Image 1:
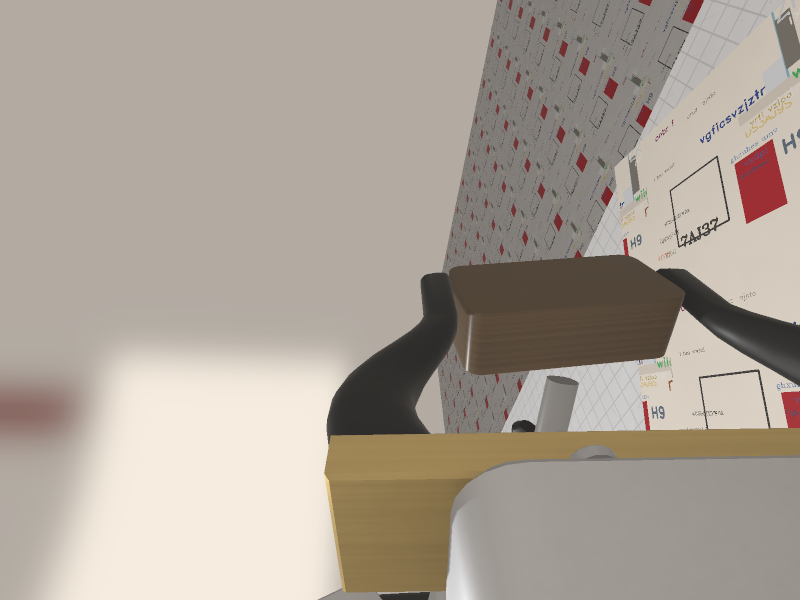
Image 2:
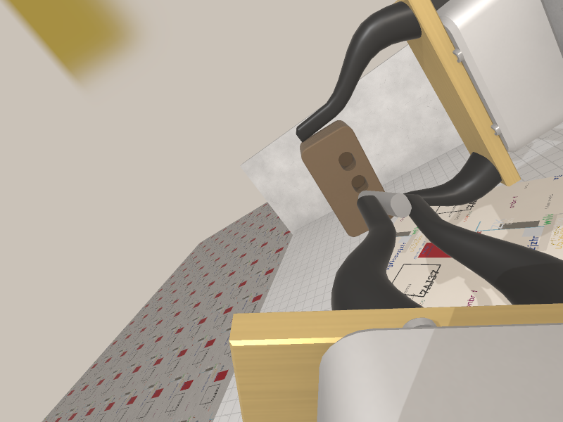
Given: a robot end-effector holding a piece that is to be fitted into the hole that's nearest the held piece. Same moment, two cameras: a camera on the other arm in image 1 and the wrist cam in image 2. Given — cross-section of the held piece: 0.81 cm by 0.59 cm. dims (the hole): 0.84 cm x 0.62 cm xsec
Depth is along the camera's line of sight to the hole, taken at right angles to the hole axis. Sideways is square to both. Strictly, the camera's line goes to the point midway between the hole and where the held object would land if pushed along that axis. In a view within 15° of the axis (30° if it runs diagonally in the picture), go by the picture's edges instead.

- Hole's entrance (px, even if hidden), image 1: x=562, y=347
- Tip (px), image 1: x=562, y=380
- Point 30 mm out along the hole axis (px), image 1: x=544, y=437
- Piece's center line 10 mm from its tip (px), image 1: x=554, y=416
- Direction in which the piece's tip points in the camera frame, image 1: [0.15, -0.97, -0.19]
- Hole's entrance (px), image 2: x=359, y=184
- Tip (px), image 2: x=366, y=200
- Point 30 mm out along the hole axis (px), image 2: x=379, y=214
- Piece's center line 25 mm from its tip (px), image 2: x=398, y=205
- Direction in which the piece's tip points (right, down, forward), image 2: [-0.13, -0.10, 0.99]
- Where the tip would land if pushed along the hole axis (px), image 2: x=360, y=190
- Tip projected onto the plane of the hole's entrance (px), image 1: x=570, y=344

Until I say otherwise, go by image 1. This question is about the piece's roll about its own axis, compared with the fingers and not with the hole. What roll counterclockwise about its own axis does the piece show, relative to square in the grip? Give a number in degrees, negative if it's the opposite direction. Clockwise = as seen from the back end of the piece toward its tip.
31

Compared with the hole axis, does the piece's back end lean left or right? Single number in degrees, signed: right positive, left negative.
-1

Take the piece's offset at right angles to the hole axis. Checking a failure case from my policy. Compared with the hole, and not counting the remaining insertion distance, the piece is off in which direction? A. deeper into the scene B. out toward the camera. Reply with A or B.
A

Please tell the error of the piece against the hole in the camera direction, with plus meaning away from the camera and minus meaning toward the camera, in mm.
+2 mm

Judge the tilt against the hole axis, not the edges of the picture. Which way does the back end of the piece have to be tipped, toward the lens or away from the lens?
Away from the lens

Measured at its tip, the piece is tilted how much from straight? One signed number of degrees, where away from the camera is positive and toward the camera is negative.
+21°
